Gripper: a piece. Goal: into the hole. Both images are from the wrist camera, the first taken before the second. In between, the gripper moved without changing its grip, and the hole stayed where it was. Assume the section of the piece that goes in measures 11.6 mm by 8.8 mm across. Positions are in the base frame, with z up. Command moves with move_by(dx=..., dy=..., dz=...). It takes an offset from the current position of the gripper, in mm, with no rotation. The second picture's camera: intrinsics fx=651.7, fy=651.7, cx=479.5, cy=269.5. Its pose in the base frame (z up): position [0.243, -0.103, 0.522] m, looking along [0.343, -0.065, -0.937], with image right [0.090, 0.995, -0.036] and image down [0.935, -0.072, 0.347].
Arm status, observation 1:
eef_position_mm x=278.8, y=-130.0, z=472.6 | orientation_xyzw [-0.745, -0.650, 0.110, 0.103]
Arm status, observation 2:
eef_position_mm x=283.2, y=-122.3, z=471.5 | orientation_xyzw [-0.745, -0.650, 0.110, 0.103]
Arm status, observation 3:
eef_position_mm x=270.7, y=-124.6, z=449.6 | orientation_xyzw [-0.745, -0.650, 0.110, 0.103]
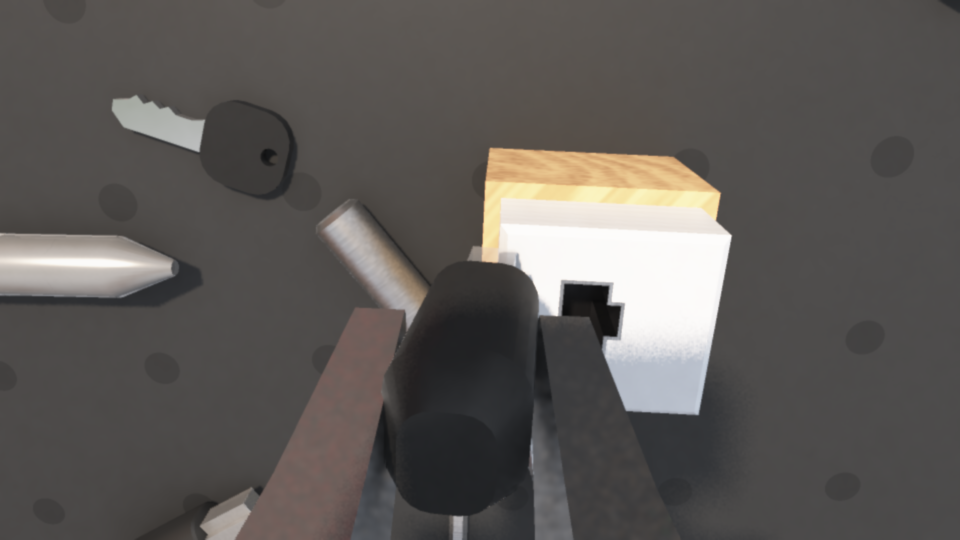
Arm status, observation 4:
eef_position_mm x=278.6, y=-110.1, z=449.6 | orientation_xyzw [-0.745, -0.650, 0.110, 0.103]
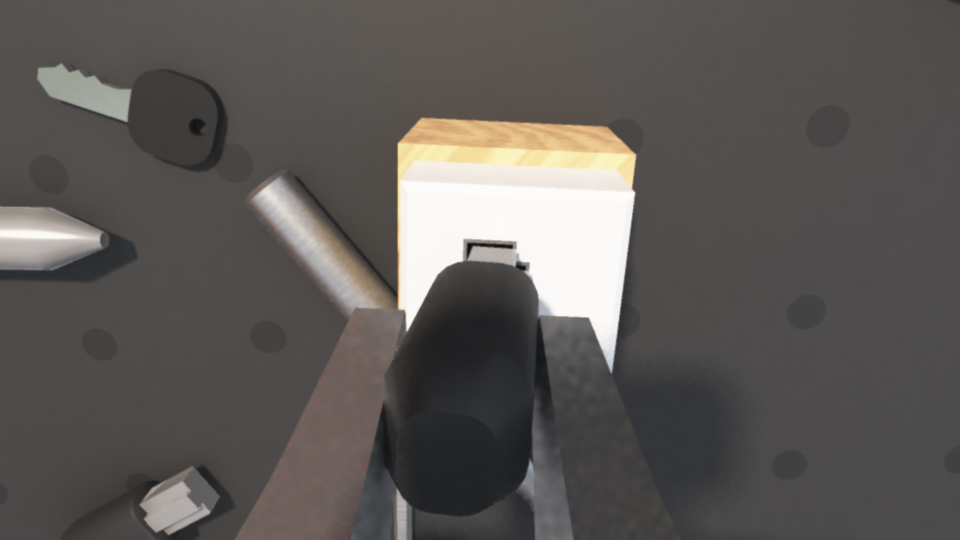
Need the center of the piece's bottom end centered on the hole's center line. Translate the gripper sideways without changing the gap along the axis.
move_by(dx=0.0, dy=-0.8, dz=0.0)

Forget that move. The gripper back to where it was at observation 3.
move_by(dx=-7.9, dy=-14.5, dz=0.0)

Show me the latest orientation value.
[-0.745, -0.650, 0.110, 0.103]
